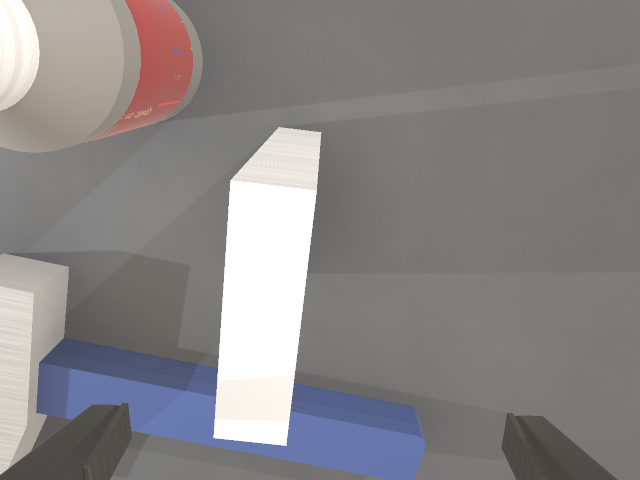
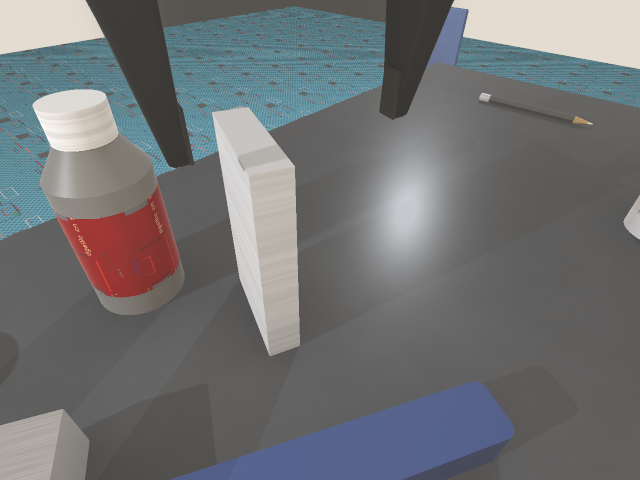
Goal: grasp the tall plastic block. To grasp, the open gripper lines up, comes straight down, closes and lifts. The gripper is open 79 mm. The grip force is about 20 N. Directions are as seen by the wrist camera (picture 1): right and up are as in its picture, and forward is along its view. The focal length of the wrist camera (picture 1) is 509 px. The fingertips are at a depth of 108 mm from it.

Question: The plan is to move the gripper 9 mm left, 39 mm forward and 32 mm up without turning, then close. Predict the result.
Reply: It's held firmly, and lifts cleanly.

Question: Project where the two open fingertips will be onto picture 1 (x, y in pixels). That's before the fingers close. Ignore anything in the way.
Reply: [150, 260] and [424, 267]
